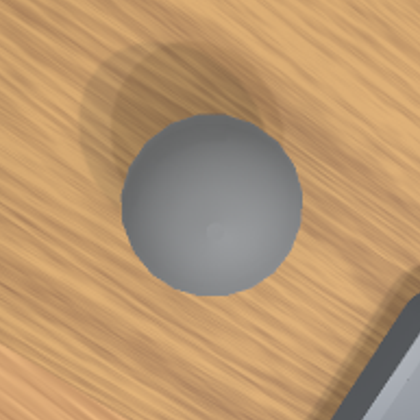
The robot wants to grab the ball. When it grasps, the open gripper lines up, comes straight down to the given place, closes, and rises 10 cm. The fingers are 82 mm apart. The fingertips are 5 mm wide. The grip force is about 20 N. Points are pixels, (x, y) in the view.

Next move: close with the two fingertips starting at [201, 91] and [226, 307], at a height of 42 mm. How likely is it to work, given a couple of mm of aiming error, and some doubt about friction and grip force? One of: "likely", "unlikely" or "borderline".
likely
